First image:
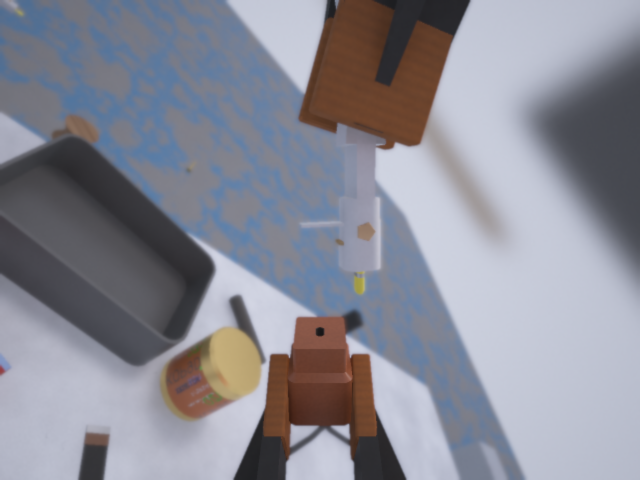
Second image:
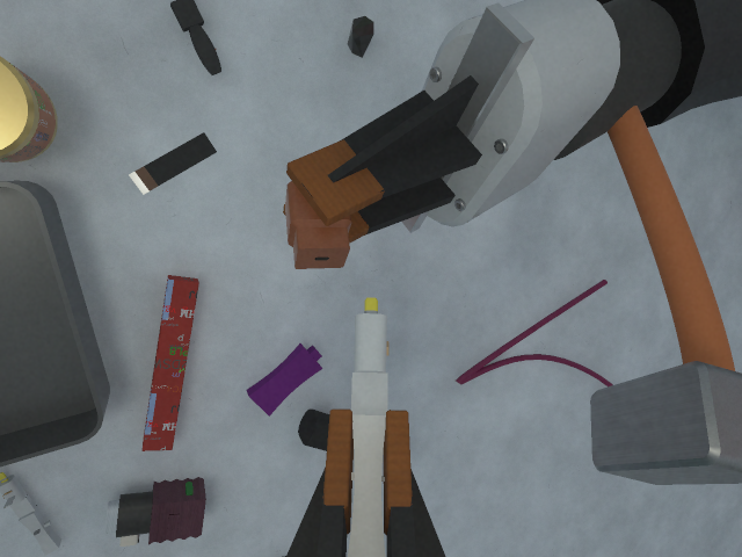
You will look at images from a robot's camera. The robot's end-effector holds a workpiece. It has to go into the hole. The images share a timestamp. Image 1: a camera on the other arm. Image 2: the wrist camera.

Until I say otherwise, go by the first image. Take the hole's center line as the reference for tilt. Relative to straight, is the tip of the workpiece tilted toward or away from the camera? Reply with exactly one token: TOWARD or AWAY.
TOWARD

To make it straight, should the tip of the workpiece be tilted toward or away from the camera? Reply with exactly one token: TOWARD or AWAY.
AWAY

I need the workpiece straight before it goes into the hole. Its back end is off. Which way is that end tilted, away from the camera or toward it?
Away from the camera.

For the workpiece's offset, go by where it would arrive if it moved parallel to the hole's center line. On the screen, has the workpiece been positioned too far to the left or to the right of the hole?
It has been positioned too far to the right.

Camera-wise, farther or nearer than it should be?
Nearer

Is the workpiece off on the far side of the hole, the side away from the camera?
No

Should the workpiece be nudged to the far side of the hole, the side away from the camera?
Yes
